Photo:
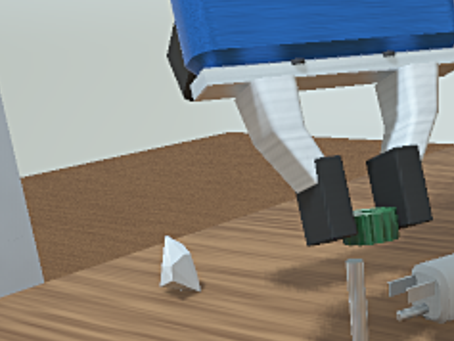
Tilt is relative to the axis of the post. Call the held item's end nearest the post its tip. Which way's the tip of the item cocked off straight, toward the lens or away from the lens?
Toward
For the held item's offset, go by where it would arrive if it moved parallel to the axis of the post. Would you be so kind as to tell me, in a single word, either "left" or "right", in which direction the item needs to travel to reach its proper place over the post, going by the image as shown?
left
